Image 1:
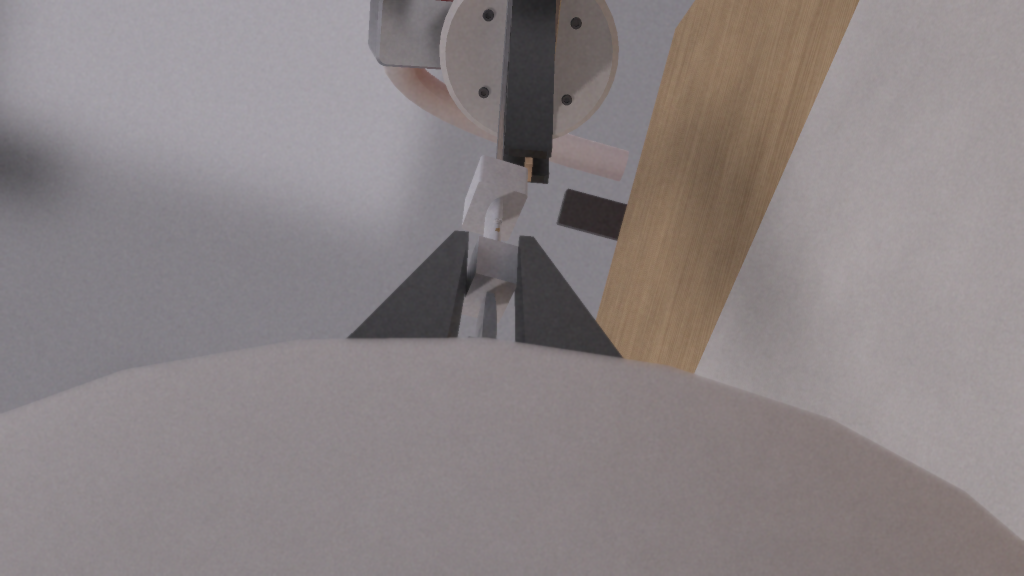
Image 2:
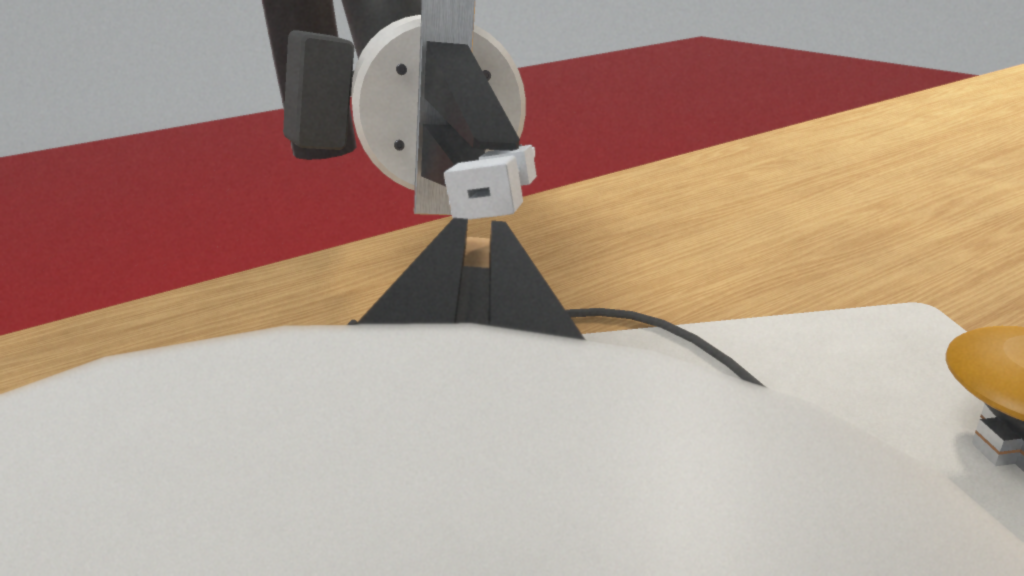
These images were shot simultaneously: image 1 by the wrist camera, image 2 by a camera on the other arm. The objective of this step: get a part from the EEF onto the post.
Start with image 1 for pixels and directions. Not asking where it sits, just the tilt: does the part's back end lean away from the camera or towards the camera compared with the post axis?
Away
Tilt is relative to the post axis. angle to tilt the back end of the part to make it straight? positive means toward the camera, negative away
+13°
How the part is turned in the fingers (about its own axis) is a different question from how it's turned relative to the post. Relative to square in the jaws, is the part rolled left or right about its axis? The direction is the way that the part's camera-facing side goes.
Right
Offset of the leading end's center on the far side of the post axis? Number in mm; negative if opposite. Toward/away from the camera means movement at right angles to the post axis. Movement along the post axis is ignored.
-1
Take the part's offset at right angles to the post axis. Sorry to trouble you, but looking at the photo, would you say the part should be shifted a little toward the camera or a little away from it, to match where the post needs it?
away
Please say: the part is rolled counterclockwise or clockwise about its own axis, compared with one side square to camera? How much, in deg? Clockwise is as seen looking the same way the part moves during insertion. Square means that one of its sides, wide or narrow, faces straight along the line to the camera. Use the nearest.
Clockwise, 15 degrees
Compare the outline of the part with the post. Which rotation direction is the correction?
Counterclockwise
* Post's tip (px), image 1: [528, 172]
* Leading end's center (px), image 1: [495, 184]
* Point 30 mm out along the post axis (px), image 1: [527, 218]
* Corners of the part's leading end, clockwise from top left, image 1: [481, 153], [528, 167], [508, 214], [464, 201]
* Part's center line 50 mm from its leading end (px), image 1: [486, 318]
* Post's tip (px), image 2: [478, 241]
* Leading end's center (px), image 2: [478, 192]
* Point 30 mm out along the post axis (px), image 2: [480, 208]
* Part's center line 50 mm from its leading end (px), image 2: [516, 160]
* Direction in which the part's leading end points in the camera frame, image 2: [-0.19, 0.33, -0.92]
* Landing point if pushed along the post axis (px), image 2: [477, 205]
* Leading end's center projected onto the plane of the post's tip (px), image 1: [497, 168]
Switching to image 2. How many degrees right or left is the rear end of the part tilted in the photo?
13° right.
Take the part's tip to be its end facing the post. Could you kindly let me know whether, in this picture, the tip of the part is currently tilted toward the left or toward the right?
The tip is tilted toward the left.
